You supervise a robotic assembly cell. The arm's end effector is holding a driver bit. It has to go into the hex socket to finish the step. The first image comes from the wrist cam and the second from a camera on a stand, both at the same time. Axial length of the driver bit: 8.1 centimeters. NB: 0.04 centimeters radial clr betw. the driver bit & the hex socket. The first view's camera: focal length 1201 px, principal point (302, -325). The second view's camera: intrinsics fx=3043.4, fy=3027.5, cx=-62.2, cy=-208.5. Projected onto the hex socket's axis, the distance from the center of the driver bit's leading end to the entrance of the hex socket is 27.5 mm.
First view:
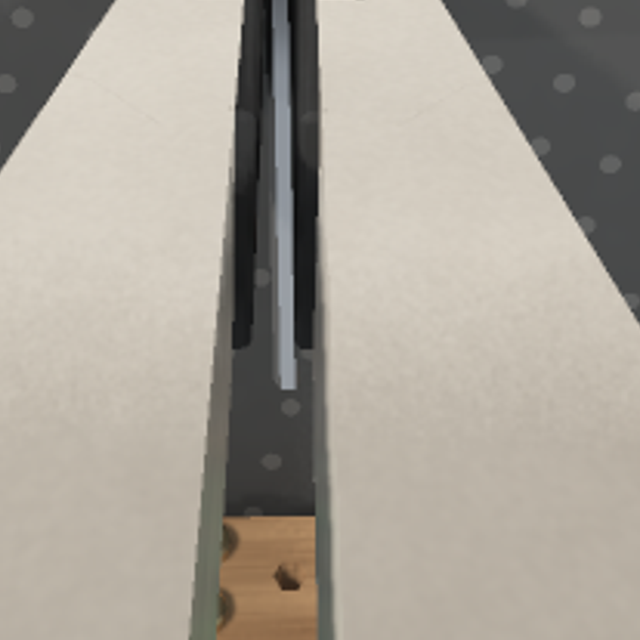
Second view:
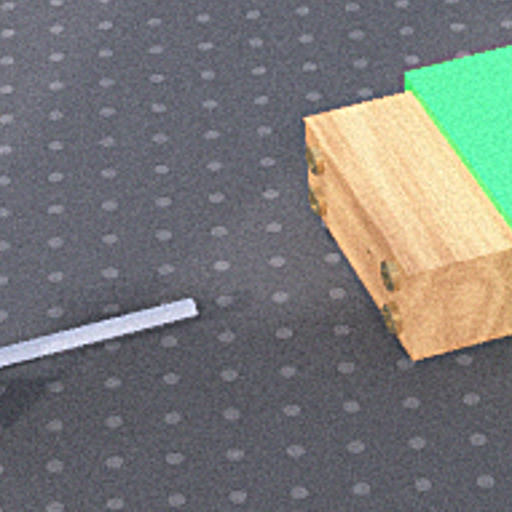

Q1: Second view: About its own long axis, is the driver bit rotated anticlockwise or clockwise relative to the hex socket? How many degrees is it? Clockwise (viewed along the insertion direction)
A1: Can't tell exactly from this view: probably between 8° clockwise and 20° anticlockwise. I'd look again from closer, or from another side.
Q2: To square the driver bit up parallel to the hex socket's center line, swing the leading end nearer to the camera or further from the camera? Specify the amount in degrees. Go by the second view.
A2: 0°
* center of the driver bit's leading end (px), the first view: (288, 380)
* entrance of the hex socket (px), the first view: (290, 575)
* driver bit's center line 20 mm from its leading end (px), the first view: (284, 227)
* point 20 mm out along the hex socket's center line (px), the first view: (287, 437)
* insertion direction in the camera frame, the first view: [0.01, 0.97, 0.26]
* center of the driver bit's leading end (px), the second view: (194, 307)
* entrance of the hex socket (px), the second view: (371, 260)
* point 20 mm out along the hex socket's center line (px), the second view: (243, 294)
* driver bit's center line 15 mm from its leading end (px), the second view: (97, 333)
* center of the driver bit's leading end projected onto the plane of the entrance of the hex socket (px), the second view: (371, 261)
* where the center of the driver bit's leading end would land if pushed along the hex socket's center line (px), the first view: (292, 573)
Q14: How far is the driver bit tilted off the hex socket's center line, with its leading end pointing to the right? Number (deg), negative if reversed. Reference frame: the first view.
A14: 0
